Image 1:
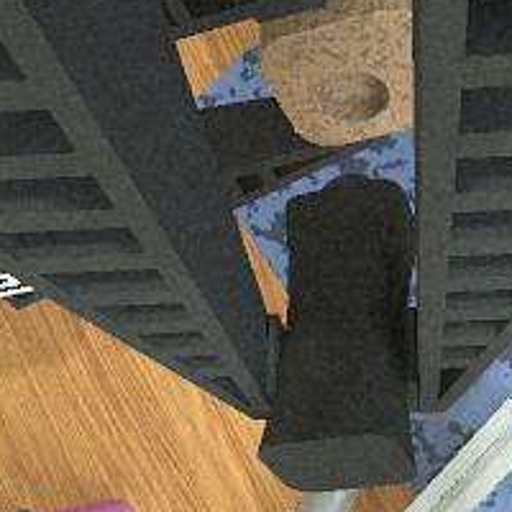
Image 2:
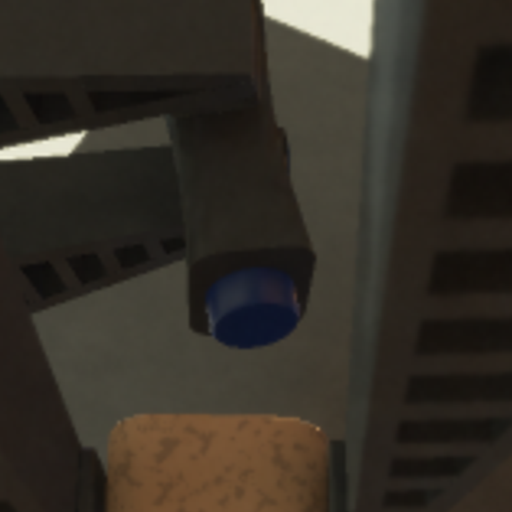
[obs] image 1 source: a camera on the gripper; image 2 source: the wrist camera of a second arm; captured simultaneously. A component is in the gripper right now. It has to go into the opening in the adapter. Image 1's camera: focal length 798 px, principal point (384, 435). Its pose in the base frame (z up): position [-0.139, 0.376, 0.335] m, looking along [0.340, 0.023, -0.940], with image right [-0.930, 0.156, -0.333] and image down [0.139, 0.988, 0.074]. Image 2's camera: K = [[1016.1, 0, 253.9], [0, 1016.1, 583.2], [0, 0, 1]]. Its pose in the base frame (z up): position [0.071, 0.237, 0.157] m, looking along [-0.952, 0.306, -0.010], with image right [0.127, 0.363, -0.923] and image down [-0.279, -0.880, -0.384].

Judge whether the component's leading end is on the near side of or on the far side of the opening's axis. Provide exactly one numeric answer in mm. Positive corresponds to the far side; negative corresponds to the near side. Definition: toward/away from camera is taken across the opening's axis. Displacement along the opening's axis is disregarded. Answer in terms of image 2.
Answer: -0.8

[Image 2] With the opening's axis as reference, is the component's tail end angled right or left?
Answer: Left

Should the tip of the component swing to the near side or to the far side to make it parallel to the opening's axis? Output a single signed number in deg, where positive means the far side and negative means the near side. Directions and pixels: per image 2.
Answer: -1
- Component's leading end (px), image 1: (354, 199)
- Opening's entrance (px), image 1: (352, 98)
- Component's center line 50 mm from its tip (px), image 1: (342, 400)
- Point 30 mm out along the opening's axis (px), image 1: (354, 214)
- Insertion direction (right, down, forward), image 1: [-0.02, -0.95, 0.32]
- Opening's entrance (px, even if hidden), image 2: (235, 457)
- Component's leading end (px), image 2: (255, 326)
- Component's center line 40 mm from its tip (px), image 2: (221, 130)
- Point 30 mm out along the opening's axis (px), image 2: (236, 296)
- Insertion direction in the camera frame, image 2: [0.00, 0.96, -0.28]
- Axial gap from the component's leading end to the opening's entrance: 23.8 mm
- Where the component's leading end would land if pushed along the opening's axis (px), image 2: (256, 455)
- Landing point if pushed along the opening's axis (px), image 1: (353, 109)

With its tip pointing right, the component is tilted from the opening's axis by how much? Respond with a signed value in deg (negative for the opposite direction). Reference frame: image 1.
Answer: +3
